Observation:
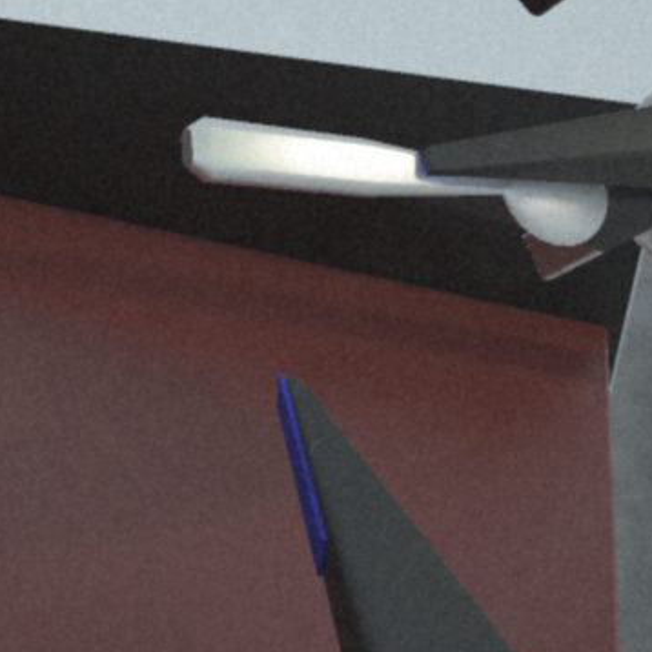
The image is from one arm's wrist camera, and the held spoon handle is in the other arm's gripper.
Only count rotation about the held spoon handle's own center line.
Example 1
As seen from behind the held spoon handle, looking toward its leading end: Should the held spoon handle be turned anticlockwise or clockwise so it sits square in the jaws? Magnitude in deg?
Clockwise, 15°
